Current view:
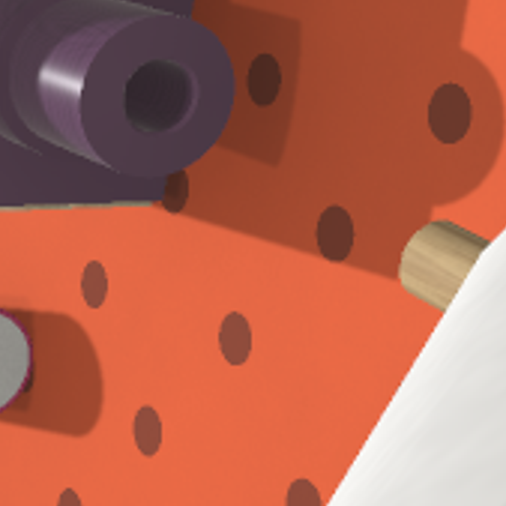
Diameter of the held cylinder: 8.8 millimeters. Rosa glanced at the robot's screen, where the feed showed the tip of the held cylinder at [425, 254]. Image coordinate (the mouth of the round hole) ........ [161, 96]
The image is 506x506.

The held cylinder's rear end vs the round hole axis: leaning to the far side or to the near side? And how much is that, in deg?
4 deg to the far side

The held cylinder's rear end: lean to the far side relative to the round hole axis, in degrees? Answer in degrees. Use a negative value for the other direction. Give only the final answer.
4
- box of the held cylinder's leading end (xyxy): [400, 224, 448, 284]
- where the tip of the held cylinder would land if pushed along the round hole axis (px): [142, 143]
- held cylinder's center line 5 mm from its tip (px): [457, 271]

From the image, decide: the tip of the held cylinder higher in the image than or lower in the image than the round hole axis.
lower

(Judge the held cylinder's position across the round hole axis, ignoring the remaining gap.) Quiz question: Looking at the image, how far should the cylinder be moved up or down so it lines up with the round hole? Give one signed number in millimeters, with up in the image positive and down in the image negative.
+7 mm
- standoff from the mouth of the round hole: 56 mm
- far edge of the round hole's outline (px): [191, 108]
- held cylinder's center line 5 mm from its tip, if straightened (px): [457, 266]
